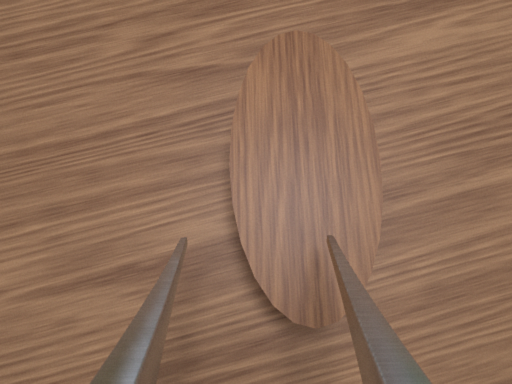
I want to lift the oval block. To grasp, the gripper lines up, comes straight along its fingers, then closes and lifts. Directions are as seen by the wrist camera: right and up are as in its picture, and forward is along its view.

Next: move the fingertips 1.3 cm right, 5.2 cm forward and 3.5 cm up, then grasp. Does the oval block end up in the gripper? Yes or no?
No

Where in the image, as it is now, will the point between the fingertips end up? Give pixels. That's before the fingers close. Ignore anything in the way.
[277, 171]
